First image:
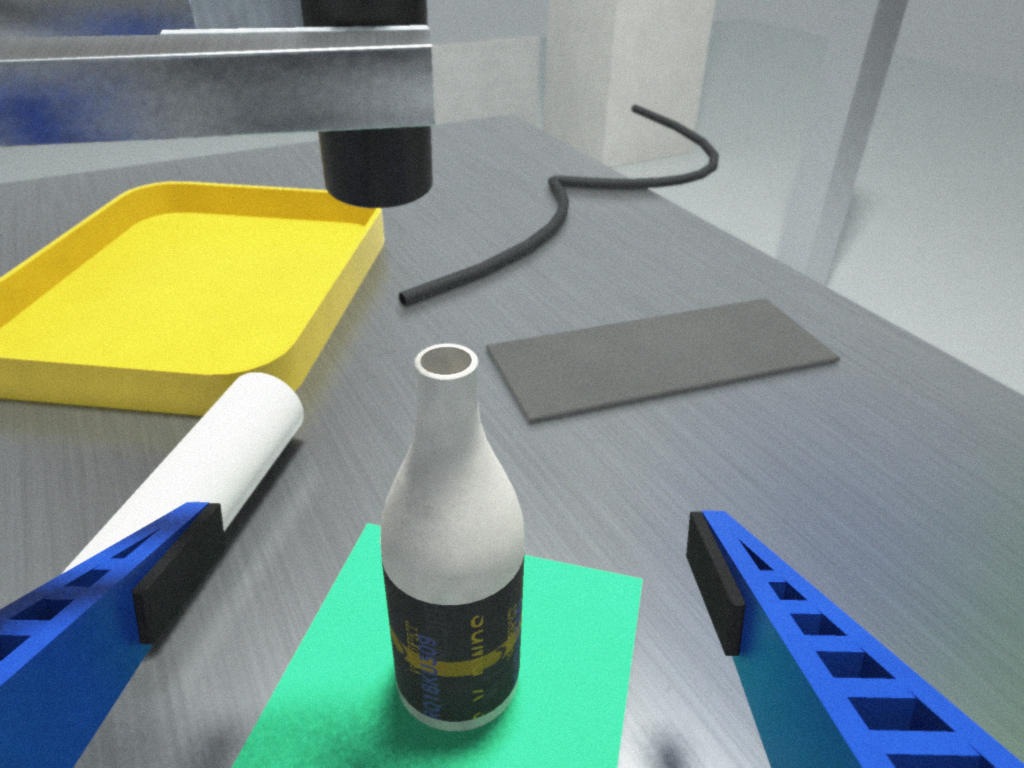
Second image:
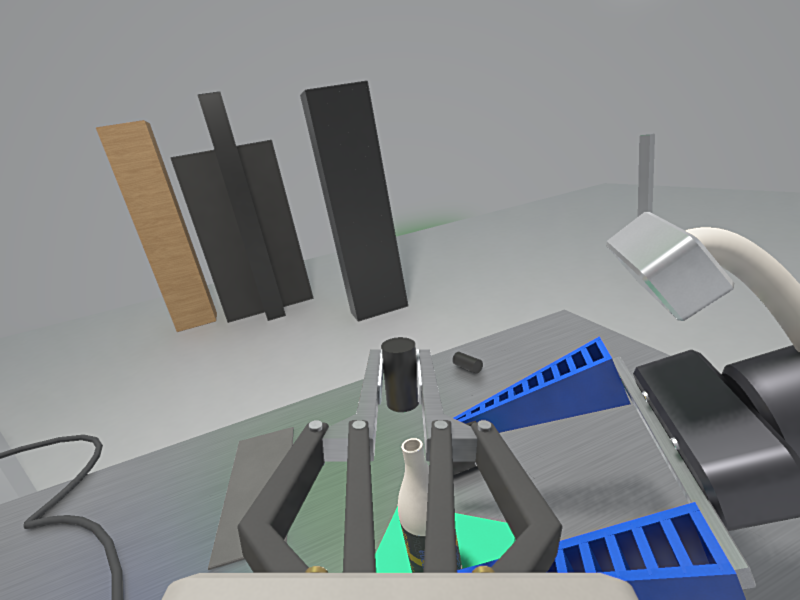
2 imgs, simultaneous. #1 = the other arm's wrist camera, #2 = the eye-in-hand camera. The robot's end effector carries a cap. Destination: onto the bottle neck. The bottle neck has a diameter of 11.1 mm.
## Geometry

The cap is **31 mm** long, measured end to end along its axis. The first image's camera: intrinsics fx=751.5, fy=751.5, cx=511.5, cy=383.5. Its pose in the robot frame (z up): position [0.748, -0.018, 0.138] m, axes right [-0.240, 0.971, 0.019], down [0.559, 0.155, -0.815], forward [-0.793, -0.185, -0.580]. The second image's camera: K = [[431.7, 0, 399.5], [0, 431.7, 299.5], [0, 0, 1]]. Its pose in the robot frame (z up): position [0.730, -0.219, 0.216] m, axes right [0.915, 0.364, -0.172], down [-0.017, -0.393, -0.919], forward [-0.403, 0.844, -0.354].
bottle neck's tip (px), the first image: (446, 360)
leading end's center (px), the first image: (379, 183)
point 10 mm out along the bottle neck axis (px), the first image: (444, 310)
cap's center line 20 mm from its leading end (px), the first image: (367, 42)
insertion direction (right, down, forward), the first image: [-0.02, 0.81, 0.58]
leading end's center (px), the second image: (402, 403)
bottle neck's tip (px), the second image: (411, 445)
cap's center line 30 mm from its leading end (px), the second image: (398, 347)
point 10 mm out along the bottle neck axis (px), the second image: (408, 429)
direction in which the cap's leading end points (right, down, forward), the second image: [0.07, 0.93, 0.35]
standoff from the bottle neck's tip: 33 mm
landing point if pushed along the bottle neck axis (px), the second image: (413, 456)
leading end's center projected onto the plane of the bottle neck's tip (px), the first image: (395, 365)

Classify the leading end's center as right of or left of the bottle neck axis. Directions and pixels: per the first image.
left

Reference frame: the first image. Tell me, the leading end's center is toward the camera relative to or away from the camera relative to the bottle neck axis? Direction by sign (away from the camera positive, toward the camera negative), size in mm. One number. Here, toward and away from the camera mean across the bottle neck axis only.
-1

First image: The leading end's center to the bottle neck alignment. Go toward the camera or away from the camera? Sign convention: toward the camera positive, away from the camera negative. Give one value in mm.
-1

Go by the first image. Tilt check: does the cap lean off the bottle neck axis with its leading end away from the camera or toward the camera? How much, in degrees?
away, 6°
